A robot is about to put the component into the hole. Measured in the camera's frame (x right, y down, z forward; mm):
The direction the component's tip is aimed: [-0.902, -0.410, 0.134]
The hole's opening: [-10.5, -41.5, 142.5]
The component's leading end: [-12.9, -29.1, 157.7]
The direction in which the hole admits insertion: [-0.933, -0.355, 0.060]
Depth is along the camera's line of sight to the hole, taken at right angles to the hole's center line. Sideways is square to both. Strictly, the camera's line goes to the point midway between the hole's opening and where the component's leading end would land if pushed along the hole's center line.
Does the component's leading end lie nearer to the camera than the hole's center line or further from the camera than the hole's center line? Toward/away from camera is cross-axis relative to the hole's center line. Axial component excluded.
Further
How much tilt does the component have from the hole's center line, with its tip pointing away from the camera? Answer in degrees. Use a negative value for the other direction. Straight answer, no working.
5
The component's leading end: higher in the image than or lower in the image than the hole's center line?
Lower
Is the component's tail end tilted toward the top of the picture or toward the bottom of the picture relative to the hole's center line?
Down
